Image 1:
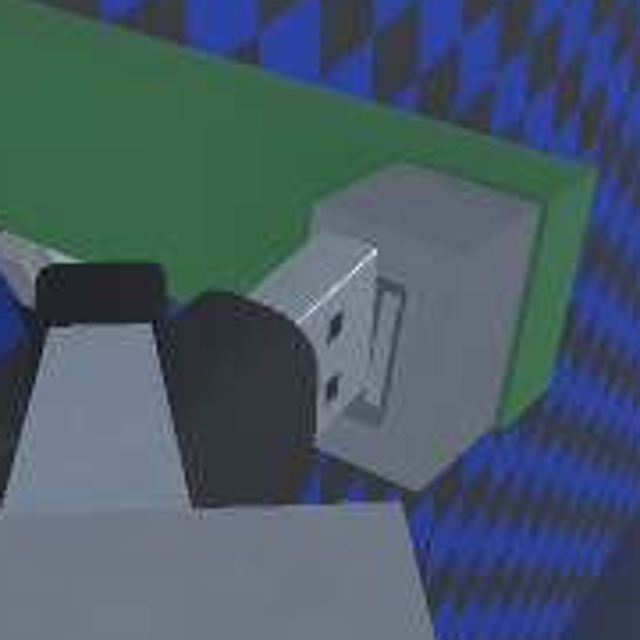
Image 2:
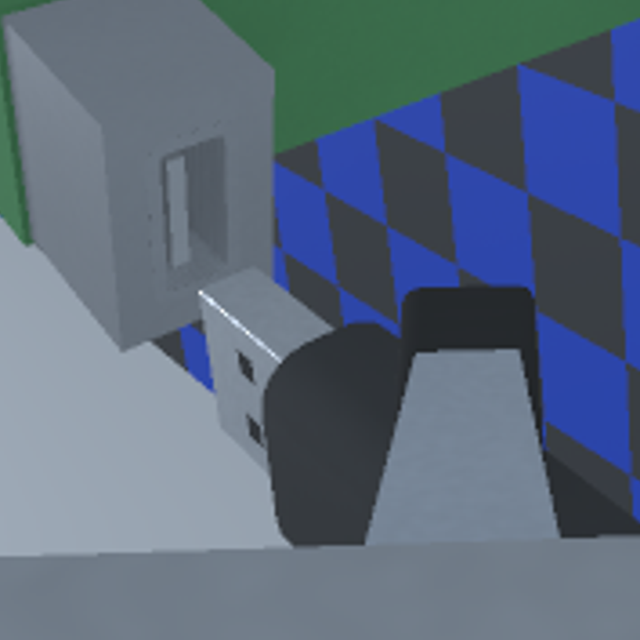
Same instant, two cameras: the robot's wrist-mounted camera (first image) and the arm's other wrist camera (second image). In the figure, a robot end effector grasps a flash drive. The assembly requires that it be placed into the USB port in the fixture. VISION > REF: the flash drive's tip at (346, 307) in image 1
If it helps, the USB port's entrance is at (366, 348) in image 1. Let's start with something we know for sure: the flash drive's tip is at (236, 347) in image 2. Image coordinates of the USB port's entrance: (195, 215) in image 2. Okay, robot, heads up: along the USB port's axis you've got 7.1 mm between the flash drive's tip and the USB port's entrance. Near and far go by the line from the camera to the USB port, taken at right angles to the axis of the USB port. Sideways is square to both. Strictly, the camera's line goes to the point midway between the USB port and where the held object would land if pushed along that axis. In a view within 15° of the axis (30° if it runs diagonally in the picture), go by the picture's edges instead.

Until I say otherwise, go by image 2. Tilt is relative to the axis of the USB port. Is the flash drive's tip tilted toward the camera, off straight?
No.
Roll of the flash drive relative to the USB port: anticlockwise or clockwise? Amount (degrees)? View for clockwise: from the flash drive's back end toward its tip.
0.0 degrees
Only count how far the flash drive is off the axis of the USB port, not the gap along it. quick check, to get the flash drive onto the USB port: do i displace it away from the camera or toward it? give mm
toward the camera, 5.2 mm
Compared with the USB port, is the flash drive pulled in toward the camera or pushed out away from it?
Pushed out
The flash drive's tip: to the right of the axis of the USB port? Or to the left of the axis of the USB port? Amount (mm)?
Left, 3.9 mm
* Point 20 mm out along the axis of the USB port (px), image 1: (225, 447)
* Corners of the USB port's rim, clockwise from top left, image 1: (350, 265), (408, 286), (382, 430), (327, 407)
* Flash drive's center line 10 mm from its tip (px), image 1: (271, 378)
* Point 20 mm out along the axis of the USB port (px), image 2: (356, 391)
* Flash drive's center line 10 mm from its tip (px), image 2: (314, 416)
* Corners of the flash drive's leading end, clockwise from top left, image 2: (196, 287), (254, 263), (273, 402), (219, 428)
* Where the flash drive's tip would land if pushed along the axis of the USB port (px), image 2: (185, 288)
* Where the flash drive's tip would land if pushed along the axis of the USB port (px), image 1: (392, 278)
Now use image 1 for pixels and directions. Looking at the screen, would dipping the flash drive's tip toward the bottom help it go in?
Yes
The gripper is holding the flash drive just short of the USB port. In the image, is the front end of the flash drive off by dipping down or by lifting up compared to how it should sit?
up
